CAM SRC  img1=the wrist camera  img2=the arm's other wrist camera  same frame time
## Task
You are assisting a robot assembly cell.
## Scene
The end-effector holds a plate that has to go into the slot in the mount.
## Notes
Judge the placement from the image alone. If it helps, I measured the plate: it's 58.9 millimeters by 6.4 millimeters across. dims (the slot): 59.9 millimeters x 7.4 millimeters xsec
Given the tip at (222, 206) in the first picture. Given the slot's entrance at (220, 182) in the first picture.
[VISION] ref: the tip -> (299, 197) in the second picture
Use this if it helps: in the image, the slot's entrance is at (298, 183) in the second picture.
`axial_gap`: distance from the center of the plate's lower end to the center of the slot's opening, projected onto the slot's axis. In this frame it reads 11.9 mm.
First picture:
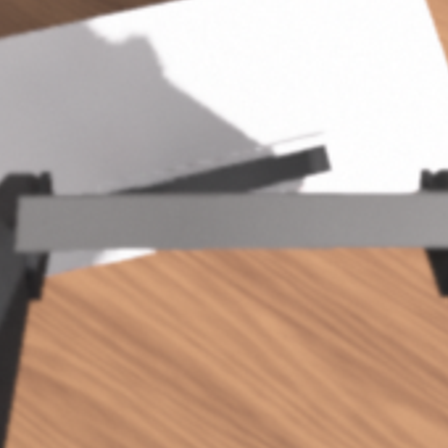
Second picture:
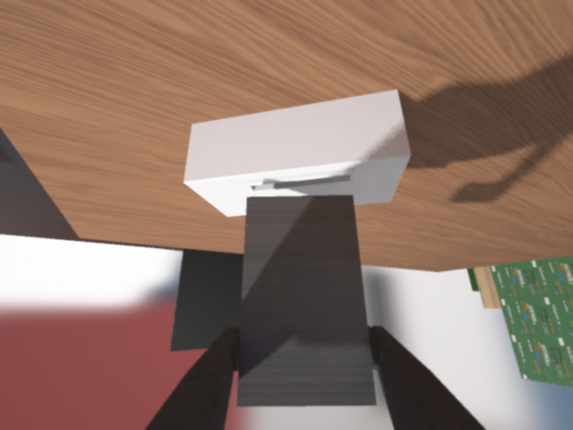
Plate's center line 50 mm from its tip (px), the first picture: (230, 211)
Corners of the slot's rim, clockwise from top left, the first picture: (106, 192), (325, 142), (333, 172), (110, 223)
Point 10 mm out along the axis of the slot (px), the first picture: (221, 182)
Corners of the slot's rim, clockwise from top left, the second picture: (249, 185), (350, 174), (349, 180), (253, 191)
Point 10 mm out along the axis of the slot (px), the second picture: (299, 198)
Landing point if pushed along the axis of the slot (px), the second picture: (298, 178)
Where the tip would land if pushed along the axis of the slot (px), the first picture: (221, 205)

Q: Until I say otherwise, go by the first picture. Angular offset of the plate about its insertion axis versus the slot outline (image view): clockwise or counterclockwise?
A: clockwise

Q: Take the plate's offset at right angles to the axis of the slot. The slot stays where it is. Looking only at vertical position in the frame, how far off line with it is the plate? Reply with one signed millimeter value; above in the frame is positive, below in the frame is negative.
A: -5.6 mm

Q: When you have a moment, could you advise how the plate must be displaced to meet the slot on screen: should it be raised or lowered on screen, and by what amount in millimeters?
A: Raised, 5.6 mm
